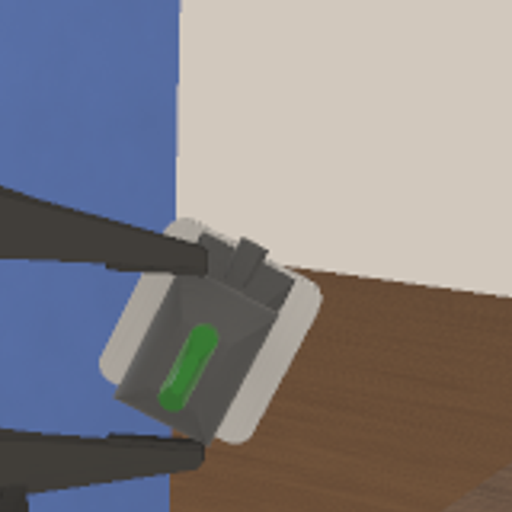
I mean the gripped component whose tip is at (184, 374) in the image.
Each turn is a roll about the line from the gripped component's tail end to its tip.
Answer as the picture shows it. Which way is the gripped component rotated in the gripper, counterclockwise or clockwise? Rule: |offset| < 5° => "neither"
clockwise
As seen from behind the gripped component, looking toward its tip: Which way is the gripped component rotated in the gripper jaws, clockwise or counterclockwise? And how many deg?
25° counterclockwise
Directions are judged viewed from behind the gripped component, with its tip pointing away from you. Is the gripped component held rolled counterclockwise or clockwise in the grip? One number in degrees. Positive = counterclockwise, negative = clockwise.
25
